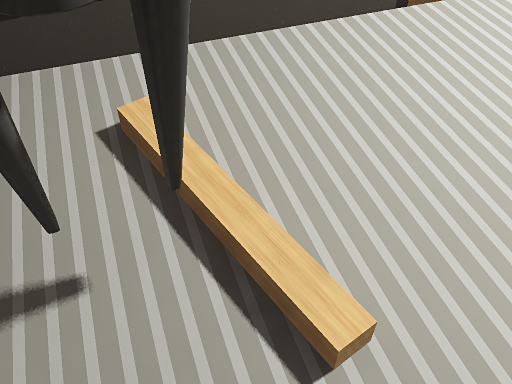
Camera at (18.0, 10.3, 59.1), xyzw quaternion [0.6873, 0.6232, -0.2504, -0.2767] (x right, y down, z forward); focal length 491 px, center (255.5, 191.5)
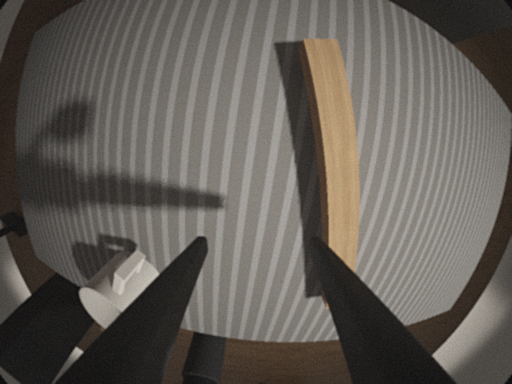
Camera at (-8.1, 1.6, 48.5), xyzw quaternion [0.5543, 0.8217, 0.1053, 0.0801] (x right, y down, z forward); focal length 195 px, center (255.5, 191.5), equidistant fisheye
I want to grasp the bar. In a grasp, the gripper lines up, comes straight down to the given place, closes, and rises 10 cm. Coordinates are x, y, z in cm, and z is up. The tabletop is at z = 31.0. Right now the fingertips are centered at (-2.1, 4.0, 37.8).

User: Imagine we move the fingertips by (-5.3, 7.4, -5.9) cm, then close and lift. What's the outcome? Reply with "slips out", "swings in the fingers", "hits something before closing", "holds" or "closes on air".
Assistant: holds

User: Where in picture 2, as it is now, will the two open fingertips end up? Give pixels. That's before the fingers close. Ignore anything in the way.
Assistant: (319, 189) and (378, 189)
